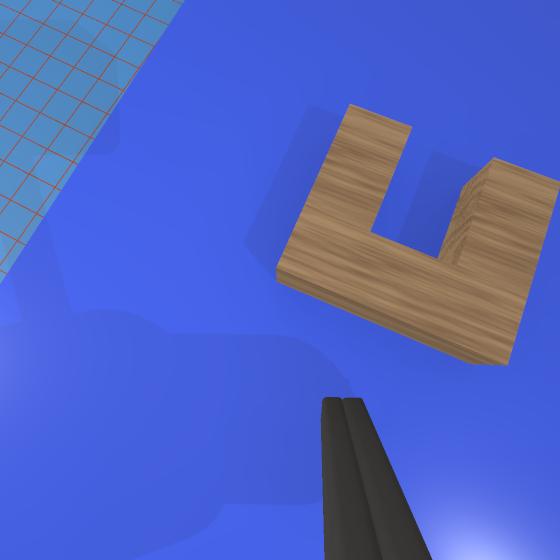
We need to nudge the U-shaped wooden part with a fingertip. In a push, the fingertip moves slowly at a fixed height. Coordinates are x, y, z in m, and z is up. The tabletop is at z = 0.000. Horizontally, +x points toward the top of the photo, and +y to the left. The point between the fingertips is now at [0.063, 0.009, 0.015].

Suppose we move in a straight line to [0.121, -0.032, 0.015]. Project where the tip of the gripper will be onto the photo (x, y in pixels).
[448, 236]

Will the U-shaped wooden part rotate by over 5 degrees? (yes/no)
yes

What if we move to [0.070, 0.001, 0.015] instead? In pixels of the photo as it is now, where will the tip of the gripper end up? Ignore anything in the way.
[363, 386]

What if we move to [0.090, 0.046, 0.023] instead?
[223, 320]
